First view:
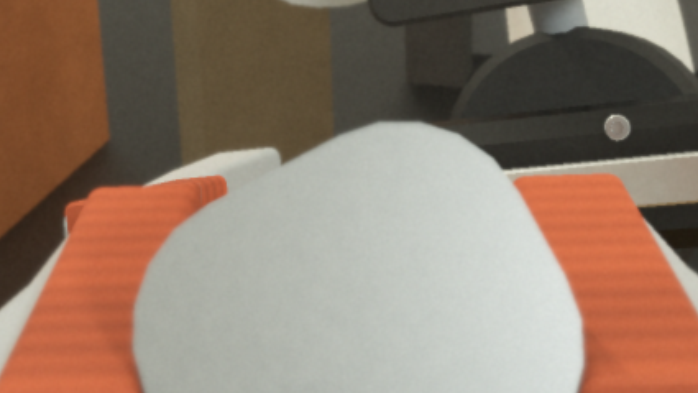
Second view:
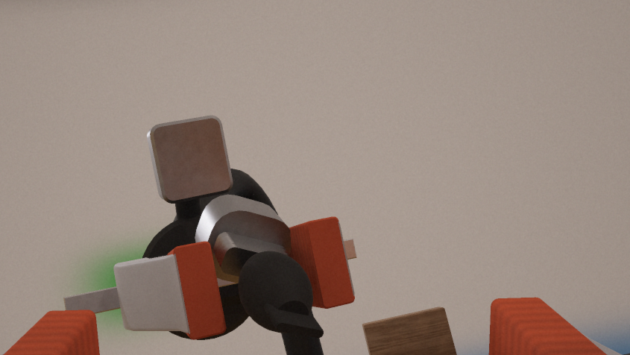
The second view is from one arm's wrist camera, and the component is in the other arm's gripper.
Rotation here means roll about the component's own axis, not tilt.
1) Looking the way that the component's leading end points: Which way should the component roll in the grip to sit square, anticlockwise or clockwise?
clockwise

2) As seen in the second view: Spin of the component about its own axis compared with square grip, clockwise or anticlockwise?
clockwise
